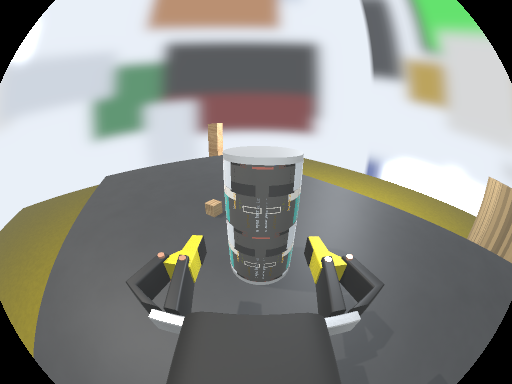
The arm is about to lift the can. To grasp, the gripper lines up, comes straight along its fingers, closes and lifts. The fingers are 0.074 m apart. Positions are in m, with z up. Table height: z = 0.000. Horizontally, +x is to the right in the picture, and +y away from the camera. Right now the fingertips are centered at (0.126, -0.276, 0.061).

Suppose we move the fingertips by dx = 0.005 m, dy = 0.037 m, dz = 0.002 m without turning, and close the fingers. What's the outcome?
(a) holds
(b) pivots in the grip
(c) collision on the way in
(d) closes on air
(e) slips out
a
